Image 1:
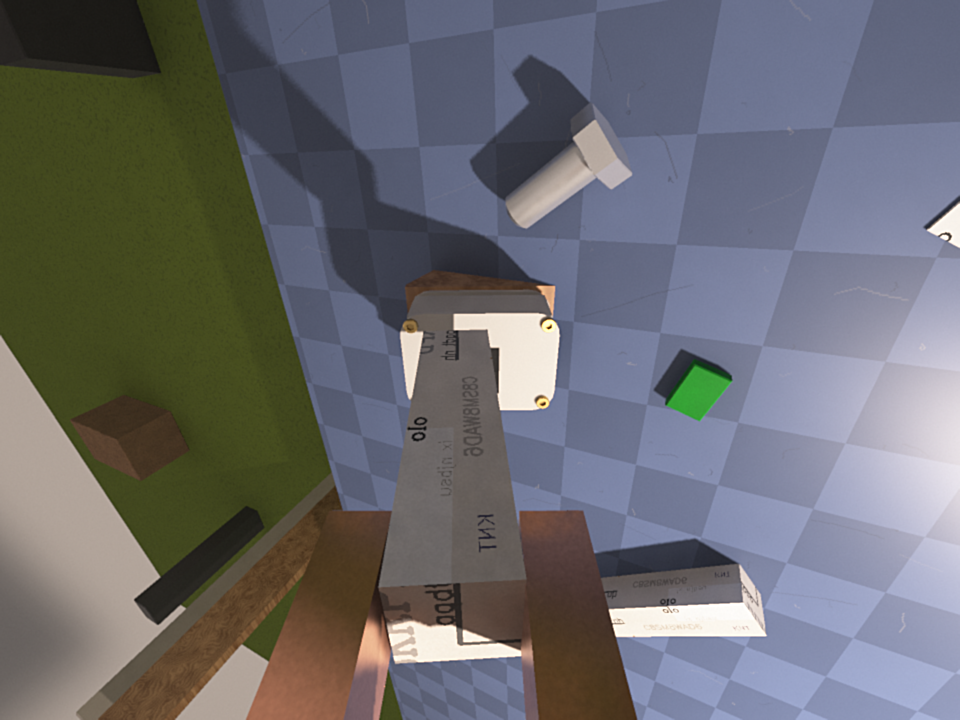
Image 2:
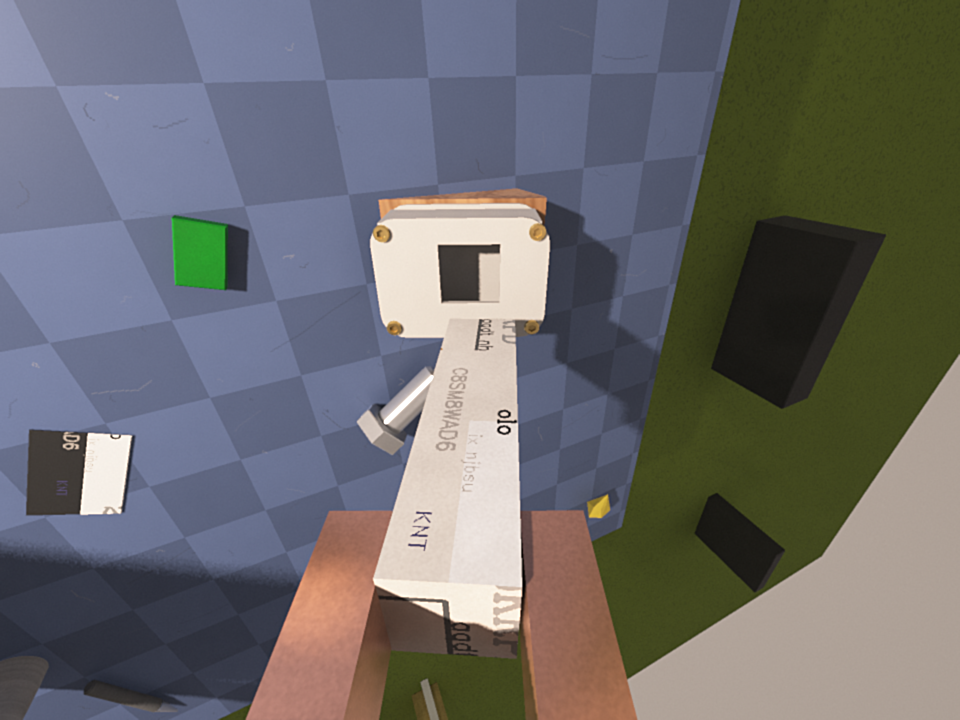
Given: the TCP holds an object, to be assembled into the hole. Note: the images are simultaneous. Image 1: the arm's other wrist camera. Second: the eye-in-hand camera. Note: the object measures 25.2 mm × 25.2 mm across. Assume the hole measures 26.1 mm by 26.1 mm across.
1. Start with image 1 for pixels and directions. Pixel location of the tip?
(456, 358)
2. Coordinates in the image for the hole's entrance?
(472, 371)
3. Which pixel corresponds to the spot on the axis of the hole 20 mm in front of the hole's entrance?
(471, 394)
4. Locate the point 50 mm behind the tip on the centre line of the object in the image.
(456, 438)
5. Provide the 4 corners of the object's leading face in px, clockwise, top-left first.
(423, 331), (487, 329), (487, 383), (428, 385)
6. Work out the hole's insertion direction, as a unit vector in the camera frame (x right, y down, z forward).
[0.01, -0.49, 0.87]
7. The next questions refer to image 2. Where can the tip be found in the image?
(482, 347)
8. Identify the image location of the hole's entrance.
(469, 274)
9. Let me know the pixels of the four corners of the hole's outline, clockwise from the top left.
(437, 244), (500, 244), (499, 303), (441, 303)
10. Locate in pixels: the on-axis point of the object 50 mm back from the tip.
(472, 430)
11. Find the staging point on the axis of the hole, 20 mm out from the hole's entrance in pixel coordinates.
(468, 292)
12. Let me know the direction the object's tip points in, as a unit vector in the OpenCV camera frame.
[0.06, -0.52, 0.85]
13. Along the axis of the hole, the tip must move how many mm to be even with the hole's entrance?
25.6 mm
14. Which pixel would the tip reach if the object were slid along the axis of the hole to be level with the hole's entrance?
(482, 320)
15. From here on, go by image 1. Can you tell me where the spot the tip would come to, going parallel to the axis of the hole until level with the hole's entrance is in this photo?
(460, 331)
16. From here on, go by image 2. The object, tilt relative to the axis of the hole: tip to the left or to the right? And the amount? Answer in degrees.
right, 3.2 degrees
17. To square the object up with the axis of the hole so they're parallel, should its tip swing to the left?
yes
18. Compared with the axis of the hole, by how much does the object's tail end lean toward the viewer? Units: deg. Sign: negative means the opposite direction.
-0.2
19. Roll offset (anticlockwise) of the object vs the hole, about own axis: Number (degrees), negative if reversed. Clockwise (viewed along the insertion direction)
0.0
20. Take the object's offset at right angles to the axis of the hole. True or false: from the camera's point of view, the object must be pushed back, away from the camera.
False
